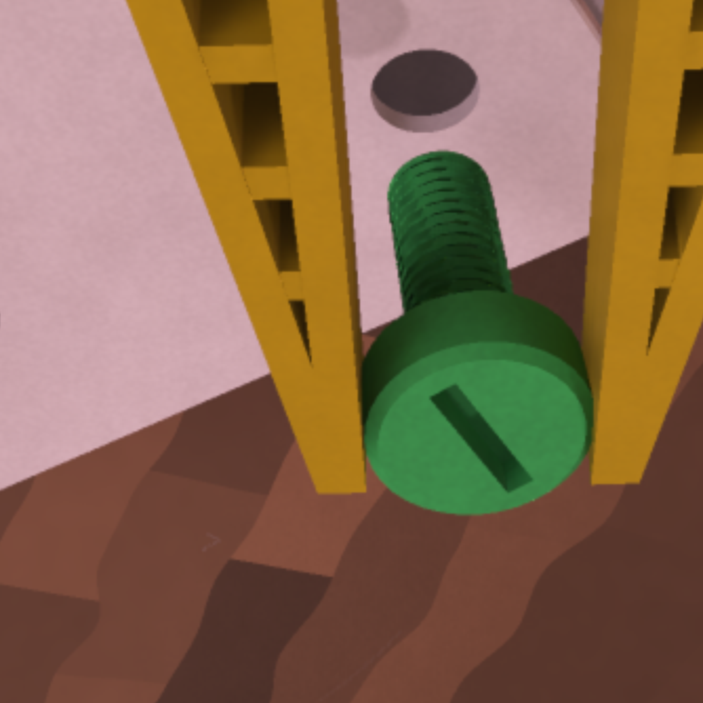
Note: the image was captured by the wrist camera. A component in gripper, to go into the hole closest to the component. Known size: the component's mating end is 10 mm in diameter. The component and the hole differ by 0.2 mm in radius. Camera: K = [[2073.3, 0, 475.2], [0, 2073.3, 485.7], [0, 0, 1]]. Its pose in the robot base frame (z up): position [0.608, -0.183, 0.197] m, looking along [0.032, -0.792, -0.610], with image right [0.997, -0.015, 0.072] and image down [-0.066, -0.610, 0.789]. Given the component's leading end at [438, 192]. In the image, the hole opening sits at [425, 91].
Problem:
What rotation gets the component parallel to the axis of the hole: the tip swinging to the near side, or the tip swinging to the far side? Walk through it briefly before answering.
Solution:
If it were straight, the component would be seen about 44° from end-on
It's seen about 37° from end-on
Its back end leans 44 - 37 = 7° to the near side, so its tip points to the far side
So: near side
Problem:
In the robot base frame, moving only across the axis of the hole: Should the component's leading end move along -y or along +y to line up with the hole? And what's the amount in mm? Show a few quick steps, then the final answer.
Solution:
Move right ≈ -0.5 mm, along [1.00, 0.03, 0.00]
Move to the far side ≈ -3.2 mm, along [0.03, -1.00, 0.00]
y: -0.5 × 0.03 + -3.2 × -1.0 = 3.2 mm
So: +y, 3.2 mm
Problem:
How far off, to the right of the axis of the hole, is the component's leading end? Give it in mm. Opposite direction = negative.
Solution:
0.5
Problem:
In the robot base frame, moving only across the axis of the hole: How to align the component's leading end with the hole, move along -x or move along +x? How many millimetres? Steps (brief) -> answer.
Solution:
Move right ≈ -0.5 mm, along [1.00, 0.03, 0.00]
Move to the far side ≈ -3.2 mm, along [0.03, -1.00, 0.00]
x: -0.5 × 1.0 + -3.2 × 0.03 = -0.6 mm
So: -x, 0.6 mm
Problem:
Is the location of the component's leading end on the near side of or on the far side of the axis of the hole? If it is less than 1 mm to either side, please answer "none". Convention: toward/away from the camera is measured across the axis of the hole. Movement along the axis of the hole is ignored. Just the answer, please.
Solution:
far side
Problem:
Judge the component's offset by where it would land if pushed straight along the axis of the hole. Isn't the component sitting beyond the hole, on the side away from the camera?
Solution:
Yes
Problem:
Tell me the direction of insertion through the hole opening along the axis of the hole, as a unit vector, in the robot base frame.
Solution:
[0.00, 0.00, -1.00]
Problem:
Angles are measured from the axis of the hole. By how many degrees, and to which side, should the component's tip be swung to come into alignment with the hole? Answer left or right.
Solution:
3 degrees, right
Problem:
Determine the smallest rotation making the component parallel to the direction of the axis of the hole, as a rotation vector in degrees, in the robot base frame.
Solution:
[8, -3, 0]
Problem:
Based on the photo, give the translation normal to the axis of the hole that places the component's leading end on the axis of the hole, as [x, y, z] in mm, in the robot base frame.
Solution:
[-0.6, 3.2, 0.0]
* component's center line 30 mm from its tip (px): [476, 408]
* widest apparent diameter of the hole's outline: 109 px
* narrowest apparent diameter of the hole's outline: 83 px
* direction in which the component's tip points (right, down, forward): [-0.12, -0.69, 0.71]
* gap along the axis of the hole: 10.2 mm
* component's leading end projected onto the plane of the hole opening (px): [432, 117]
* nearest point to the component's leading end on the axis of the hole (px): [431, 167]
